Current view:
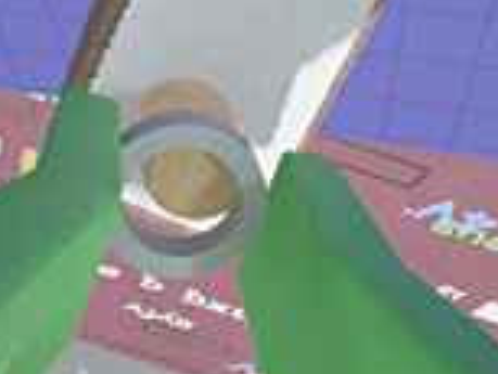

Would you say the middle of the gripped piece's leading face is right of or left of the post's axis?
Left
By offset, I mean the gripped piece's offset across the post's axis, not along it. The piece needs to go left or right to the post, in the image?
Right
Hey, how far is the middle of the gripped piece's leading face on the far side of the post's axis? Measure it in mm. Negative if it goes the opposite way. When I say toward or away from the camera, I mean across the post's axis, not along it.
0.8
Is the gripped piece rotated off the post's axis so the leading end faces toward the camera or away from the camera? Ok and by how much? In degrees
Toward, 4°
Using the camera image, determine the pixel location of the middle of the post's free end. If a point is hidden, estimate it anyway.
[199, 173]
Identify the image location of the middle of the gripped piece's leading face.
[178, 186]
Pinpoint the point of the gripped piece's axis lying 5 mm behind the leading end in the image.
[181, 201]
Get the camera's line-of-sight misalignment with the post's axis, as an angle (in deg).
24°
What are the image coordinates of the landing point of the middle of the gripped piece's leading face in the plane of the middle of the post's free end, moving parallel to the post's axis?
[177, 183]
